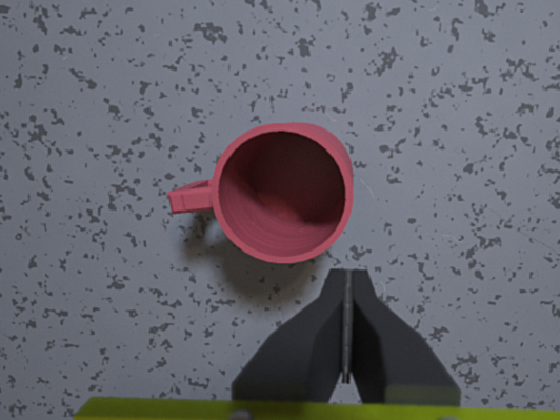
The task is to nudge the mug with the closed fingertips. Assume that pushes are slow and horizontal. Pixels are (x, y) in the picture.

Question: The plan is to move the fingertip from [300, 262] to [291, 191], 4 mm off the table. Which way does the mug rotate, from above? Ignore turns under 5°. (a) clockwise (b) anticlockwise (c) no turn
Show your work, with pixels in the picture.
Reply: In the picture, it goes mostly up.
The center of mass is at [283, 183]. Projected to the push's height, it's at [291, 177].
The push's line passes through the center of mass.
Pushing up, through the center of mass, slides it with almost no turn.
Answer: c
